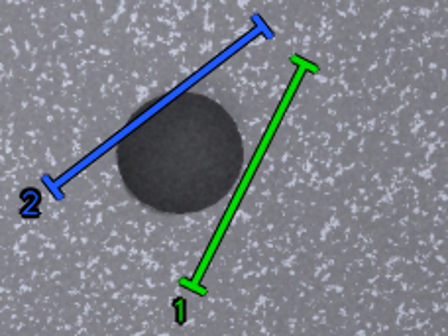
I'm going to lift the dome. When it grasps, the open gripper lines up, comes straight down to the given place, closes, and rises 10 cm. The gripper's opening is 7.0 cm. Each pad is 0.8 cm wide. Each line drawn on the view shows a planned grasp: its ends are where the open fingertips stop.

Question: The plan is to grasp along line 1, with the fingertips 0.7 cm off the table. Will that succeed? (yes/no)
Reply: no
